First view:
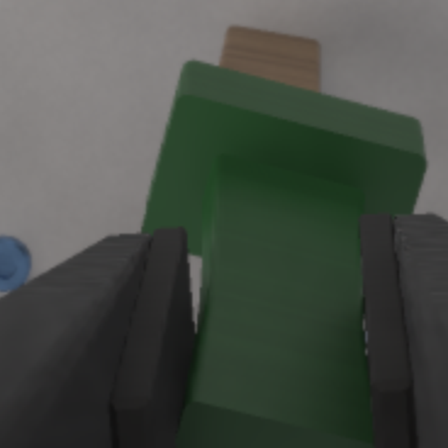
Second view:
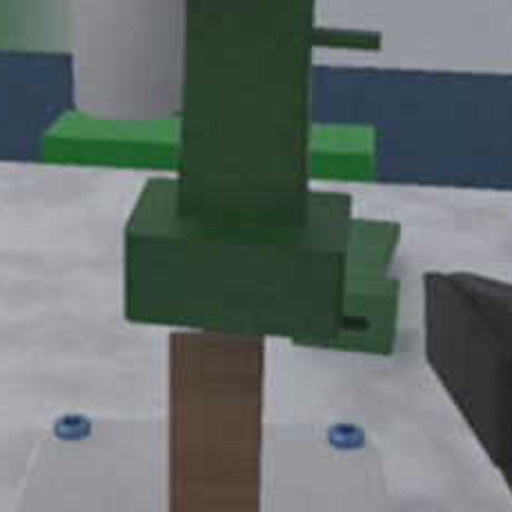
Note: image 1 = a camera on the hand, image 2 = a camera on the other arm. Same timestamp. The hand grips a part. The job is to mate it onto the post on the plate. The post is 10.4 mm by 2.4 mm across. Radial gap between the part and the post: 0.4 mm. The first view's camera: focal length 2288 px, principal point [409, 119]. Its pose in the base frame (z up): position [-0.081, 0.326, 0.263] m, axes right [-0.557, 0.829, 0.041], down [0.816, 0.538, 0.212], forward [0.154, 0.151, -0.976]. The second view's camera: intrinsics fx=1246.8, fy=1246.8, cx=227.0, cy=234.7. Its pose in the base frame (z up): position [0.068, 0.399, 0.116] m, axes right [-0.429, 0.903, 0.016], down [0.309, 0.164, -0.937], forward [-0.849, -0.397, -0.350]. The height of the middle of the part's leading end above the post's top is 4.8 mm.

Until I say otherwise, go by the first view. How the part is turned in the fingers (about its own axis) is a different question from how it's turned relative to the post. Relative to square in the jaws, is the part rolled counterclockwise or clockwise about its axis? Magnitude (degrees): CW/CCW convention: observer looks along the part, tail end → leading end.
Clockwise, 19°
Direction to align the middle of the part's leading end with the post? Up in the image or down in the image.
Up
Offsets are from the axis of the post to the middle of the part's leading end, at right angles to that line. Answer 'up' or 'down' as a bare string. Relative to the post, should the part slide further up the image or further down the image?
up
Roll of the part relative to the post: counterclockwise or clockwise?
Clockwise
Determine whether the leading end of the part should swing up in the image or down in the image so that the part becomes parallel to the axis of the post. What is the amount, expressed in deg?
Down, 6°
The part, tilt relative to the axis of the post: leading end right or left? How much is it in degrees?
0°
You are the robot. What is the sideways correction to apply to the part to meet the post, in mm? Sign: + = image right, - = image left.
-1.9 mm
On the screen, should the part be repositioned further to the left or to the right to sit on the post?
It should be repositioned further to the left.
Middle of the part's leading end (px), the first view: [284, 159]
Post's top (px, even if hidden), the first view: [264, 128]
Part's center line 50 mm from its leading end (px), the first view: [277, 402]
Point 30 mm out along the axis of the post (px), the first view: [255, 211]
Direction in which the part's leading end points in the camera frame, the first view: [-0.04, -0.31, 0.95]
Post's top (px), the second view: [216, 336]
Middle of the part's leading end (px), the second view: [238, 300]
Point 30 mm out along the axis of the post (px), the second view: [221, 59]
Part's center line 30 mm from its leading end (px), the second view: [250, 22]
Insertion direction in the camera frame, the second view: [-0.02, 0.94, 0.35]
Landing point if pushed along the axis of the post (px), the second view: [237, 342]
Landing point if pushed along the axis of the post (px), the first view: [285, 147]
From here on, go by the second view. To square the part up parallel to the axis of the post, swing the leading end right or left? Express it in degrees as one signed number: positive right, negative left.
+1
